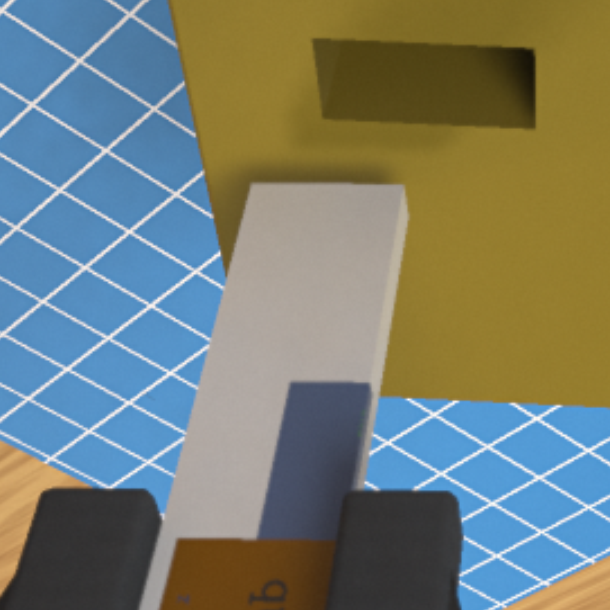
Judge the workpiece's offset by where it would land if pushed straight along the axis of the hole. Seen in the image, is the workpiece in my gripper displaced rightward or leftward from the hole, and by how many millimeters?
Leftward, 6.4 mm
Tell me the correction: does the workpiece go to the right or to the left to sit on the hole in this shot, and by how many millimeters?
To the right, 6.4 millimeters
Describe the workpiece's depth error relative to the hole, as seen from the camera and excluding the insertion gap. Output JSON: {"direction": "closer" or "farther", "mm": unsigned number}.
{"direction": "farther", "mm": 13.1}
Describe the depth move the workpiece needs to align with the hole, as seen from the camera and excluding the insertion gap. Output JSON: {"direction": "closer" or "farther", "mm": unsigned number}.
{"direction": "closer", "mm": 13.1}
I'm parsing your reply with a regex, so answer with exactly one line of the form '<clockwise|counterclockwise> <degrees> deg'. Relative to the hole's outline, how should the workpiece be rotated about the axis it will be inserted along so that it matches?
clockwise 2 deg
